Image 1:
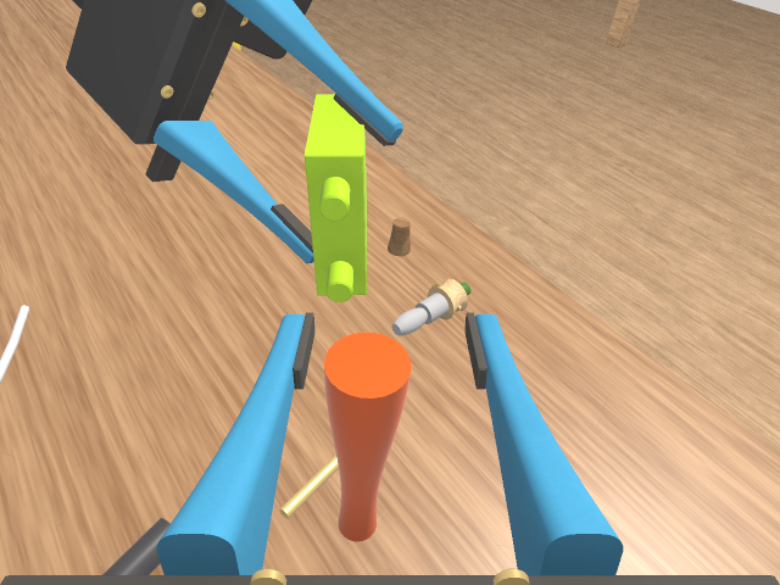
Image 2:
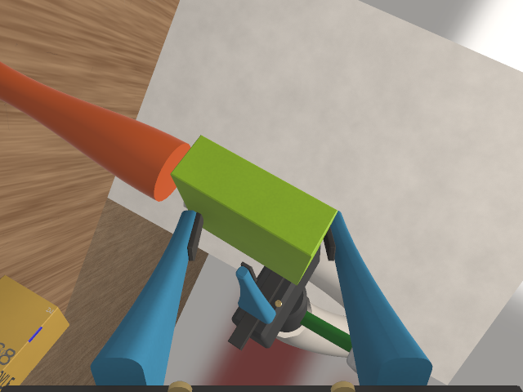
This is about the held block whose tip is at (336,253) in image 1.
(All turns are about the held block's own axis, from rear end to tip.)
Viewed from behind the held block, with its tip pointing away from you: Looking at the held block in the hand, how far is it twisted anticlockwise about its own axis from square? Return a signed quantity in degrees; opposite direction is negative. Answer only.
-32
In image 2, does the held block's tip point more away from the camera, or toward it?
away
